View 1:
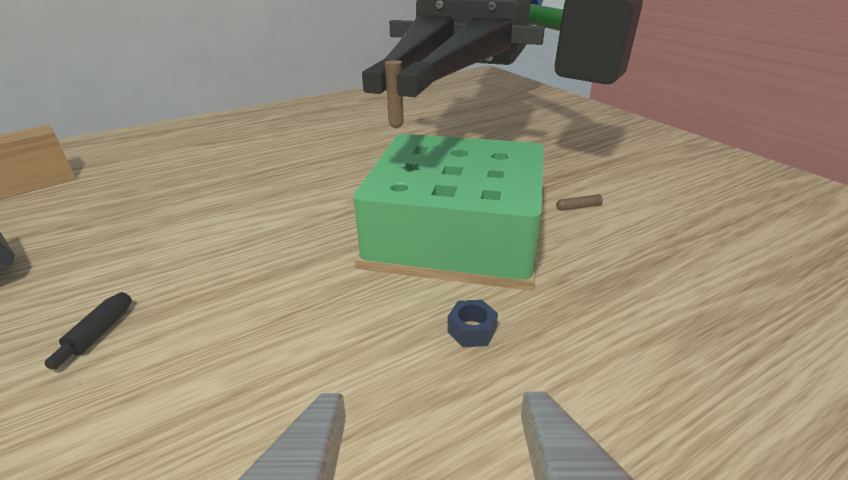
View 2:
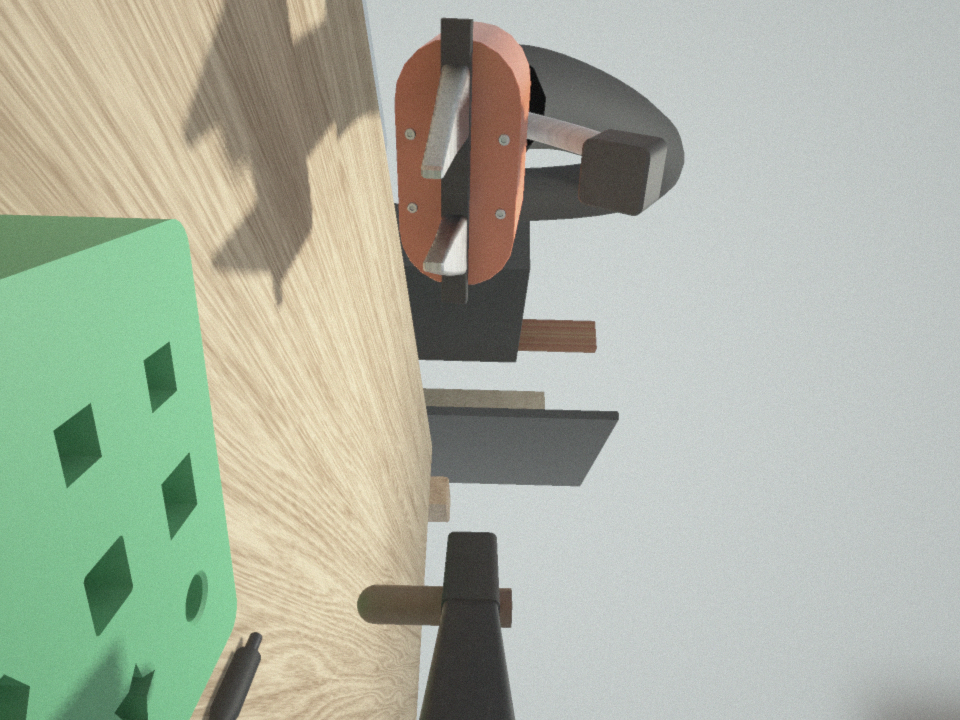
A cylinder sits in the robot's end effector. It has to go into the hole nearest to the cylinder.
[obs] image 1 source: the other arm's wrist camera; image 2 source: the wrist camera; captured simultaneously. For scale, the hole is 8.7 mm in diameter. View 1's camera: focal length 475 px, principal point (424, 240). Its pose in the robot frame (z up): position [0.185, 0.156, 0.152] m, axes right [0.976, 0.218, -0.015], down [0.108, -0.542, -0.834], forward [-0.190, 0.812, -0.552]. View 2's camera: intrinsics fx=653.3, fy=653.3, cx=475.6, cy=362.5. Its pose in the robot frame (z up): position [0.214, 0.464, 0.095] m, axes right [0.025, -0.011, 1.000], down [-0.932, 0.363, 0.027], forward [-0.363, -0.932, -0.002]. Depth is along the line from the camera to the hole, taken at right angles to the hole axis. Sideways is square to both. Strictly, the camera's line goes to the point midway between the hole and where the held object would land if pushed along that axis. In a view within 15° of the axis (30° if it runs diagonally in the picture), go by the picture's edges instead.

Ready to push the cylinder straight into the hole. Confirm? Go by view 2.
Yes. It's lined up and straight, so guide it straight in.
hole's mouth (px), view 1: (399, 186)
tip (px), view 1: (396, 127)
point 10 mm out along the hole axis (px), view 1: (398, 168)
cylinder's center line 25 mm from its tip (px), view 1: (393, 73)
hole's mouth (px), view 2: (197, 597)
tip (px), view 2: (357, 603)
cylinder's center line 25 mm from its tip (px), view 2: (486, 607)
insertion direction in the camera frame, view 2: [-1.00, -0.03, 0.00]
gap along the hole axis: 31 mm
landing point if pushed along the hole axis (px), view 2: (196, 599)
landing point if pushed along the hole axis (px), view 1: (399, 186)
